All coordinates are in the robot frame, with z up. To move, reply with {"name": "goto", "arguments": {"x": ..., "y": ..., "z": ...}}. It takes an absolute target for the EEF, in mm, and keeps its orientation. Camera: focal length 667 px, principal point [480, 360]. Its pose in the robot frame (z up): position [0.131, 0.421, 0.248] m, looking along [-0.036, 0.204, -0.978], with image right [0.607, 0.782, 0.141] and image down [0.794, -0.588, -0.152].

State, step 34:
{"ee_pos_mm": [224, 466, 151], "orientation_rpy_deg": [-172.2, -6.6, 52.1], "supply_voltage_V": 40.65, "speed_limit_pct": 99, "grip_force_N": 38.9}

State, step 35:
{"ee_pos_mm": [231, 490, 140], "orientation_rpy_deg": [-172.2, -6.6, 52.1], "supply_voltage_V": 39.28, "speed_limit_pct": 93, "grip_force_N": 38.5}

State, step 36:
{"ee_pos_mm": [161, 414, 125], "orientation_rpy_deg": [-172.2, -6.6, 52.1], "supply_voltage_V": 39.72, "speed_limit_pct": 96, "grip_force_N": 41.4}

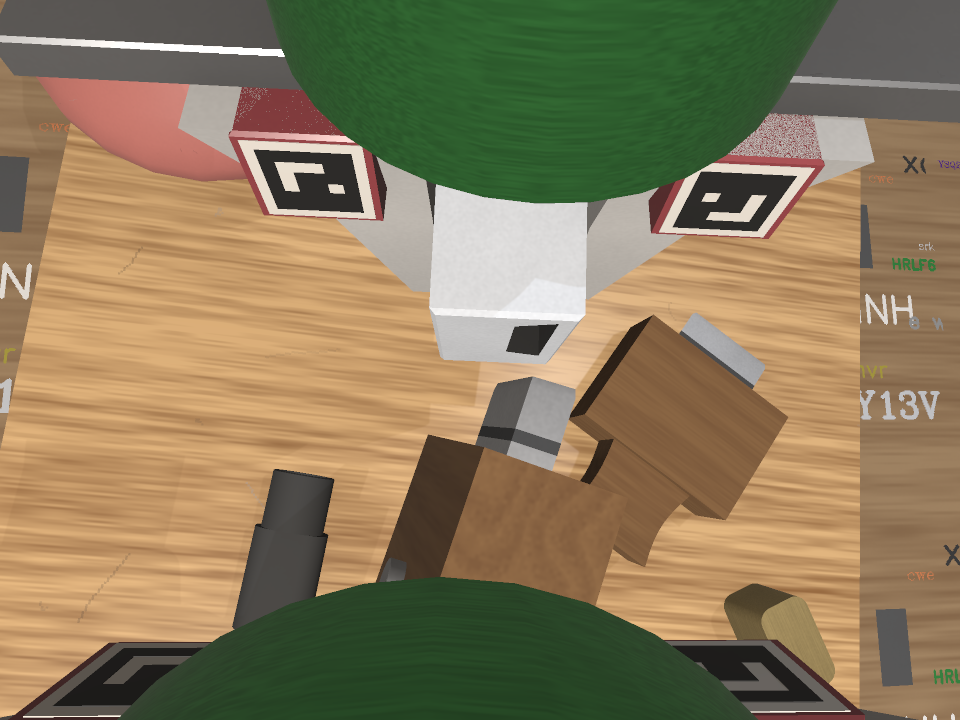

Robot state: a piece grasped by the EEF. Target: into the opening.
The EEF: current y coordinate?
414
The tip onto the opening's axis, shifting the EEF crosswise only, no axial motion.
{"name": "goto", "arguments": {"x": 162, "y": 415, "z": 114}}
